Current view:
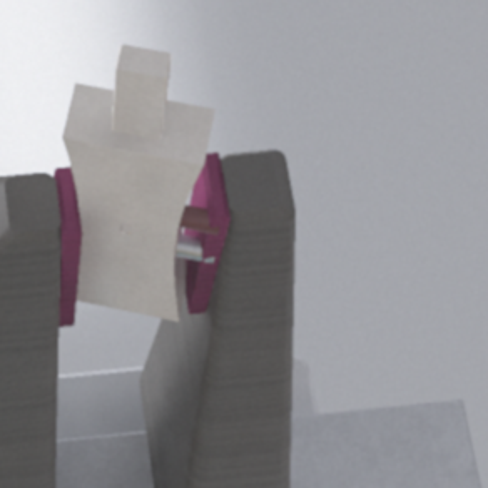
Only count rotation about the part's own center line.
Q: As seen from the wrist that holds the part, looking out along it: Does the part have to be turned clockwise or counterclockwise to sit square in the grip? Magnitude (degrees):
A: Clockwise, 19 degrees
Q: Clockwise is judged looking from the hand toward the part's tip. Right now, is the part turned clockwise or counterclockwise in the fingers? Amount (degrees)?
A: Counterclockwise, 19 degrees
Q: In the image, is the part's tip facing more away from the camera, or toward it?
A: Toward
